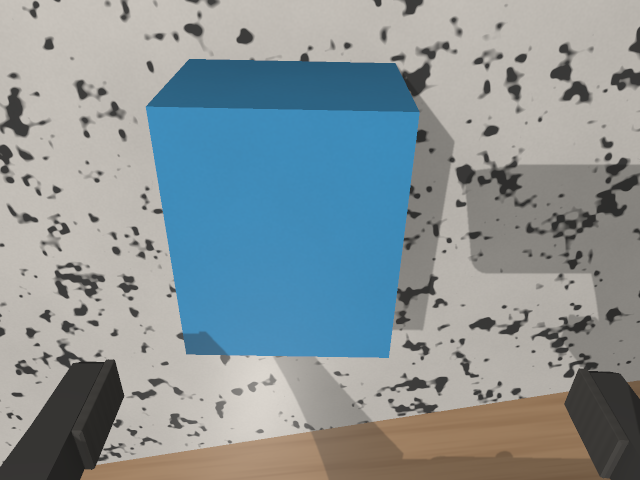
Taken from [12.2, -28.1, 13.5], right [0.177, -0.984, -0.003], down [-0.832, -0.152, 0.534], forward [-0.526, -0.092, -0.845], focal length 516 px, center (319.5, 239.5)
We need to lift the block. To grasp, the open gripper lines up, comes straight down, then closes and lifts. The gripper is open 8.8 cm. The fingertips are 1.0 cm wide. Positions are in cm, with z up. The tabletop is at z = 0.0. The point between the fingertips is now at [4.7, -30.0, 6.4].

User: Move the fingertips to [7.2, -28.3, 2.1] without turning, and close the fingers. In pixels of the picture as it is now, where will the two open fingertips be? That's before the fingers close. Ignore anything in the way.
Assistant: [105, 154] and [475, 162]

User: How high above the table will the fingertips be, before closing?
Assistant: 2.1 cm

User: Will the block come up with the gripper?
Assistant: Yes.
